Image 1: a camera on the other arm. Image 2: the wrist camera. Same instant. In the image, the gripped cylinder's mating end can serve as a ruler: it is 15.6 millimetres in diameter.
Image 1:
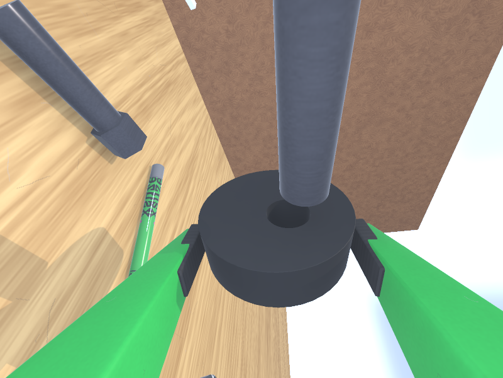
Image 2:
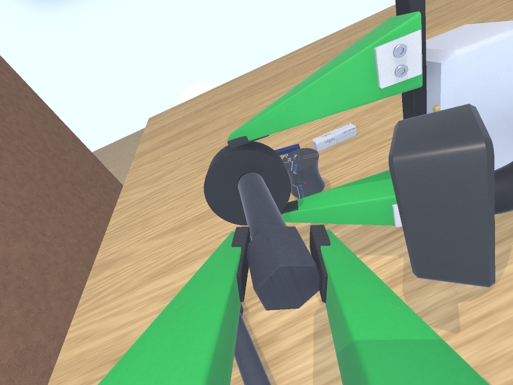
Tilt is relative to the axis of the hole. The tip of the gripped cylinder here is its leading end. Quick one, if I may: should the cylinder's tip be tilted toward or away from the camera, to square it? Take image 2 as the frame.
Toward

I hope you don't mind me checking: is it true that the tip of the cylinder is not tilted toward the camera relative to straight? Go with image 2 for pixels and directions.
Yes

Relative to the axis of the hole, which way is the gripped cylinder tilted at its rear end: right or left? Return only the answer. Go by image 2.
Right

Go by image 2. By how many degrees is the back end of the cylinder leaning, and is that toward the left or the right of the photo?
8°, toward the right.

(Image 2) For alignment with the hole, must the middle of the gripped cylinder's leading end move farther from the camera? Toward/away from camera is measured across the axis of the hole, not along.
Yes
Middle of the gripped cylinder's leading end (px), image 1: (303, 189)
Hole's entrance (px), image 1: (287, 212)
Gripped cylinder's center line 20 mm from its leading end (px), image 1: (307, 133)
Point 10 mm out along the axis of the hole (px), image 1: (287, 189)
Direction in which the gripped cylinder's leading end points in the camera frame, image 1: [0.11, 0.74, 0.66]
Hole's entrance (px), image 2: (250, 183)
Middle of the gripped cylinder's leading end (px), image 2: (251, 184)
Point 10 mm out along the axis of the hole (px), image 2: (250, 191)
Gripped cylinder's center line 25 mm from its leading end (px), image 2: (259, 206)
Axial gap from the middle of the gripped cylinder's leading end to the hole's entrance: 12 mm
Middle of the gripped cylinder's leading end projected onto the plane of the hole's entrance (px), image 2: (250, 175)
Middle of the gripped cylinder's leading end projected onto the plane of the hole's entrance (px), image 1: (302, 216)
